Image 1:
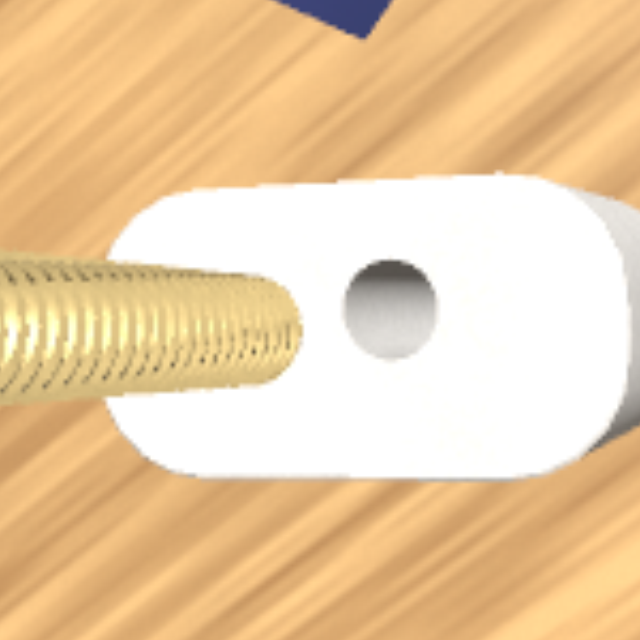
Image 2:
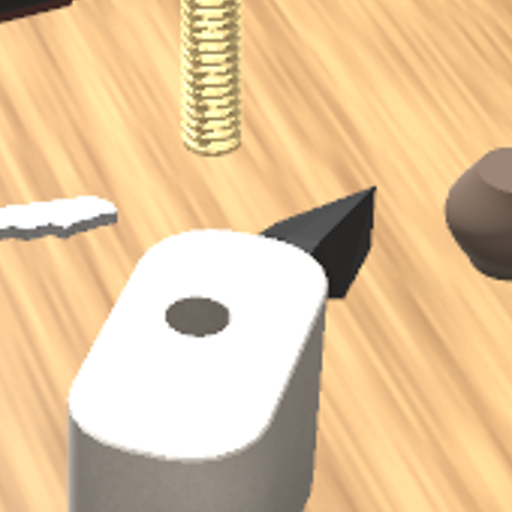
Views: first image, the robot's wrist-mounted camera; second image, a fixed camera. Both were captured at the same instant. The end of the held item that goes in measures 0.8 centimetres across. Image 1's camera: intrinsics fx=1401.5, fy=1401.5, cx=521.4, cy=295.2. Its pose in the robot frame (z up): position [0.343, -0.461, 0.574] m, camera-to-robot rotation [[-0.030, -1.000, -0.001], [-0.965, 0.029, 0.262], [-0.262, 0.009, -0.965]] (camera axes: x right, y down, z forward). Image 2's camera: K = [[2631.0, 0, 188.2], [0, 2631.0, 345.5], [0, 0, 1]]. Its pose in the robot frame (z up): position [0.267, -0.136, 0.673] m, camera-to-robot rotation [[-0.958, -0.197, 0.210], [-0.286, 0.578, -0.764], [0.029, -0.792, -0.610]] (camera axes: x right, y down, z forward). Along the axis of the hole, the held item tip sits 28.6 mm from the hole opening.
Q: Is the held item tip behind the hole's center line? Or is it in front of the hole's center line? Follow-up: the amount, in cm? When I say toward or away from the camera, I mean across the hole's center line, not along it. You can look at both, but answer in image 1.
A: in front, 0.04 cm
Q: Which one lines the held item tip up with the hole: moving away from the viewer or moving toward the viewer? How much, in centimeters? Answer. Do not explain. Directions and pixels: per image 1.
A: away, 0.04 cm
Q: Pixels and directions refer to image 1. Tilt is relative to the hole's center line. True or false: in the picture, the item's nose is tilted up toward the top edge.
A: False
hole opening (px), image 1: (390, 309)
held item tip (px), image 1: (253, 330)
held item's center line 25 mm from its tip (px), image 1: (45, 328)
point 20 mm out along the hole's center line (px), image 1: (298, 314)
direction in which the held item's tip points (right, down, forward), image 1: [0.26, 0.03, 0.97]
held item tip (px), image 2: (212, 142)
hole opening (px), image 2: (197, 316)
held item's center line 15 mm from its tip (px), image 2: (212, 42)
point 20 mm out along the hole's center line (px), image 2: (202, 196)
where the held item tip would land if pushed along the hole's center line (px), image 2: (205, 316)
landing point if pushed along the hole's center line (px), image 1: (395, 319)
